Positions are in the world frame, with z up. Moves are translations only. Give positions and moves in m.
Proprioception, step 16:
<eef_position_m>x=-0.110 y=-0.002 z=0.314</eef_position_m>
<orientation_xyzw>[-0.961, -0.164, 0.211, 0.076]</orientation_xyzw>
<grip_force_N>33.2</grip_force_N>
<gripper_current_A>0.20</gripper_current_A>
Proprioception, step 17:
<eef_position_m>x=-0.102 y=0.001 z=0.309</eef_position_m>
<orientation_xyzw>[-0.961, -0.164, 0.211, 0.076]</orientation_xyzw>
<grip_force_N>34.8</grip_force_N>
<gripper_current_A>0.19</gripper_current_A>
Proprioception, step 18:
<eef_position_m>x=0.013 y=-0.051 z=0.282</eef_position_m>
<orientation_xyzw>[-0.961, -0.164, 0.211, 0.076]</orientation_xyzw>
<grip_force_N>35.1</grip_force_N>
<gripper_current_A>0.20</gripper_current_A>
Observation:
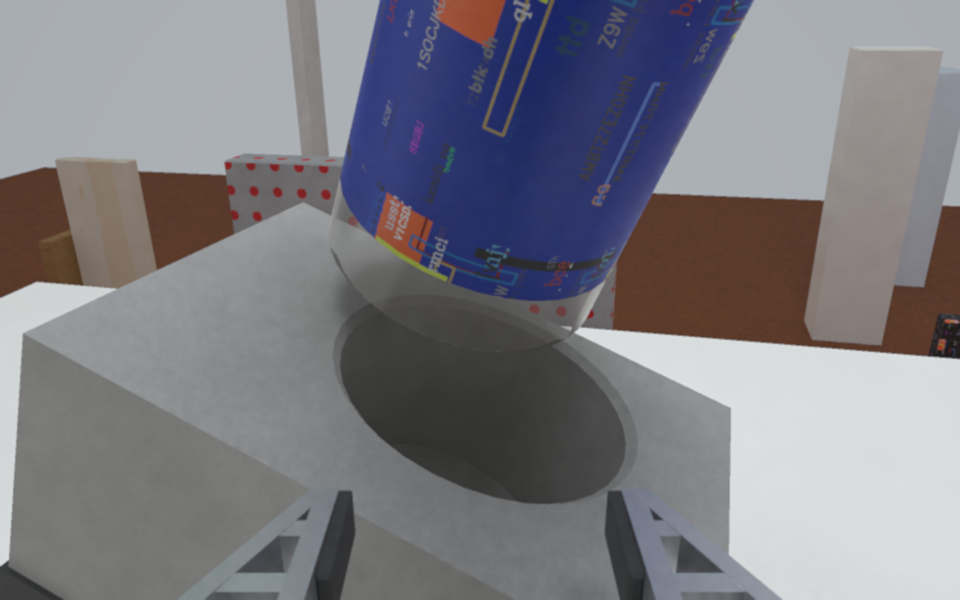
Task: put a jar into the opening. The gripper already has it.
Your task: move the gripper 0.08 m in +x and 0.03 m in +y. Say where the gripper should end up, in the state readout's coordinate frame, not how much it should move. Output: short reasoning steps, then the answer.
Now at x=0.013 y=-0.051 z=0.282
Move by x=0.080 y=0.030 z=0.000
x: 0.013 + 0.080 = 0.093
y: -0.051 + 0.030 = -0.021
z: 0.282 + 0.000 = 0.282
Answer: x=0.093 y=-0.021 z=0.282
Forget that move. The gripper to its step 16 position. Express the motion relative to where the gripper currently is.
x=-0.123 y=0.049 z=0.032
